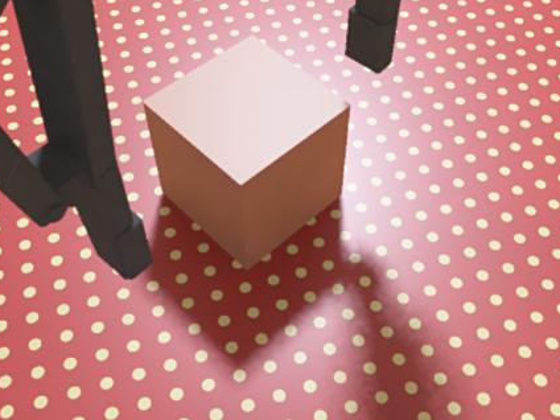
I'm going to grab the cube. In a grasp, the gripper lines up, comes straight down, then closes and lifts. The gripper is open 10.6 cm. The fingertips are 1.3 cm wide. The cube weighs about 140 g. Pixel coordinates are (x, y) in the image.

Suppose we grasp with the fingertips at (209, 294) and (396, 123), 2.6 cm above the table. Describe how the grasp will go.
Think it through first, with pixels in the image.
Way in: clear.
The fingers overlap it by 2.7 cm from their tips.
They only catch its edge, so the first finger pushes it aside.
Answer: A finger catches its edge, and pushes it aside.
